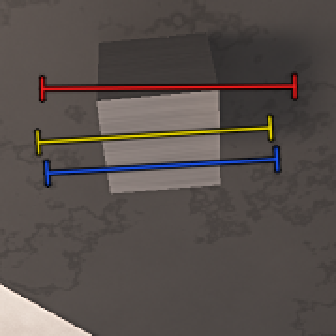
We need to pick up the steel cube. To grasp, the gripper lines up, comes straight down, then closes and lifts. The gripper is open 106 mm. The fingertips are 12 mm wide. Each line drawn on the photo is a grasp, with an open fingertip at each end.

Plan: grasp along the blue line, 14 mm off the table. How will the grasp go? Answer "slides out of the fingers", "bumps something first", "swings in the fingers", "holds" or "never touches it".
never touches it
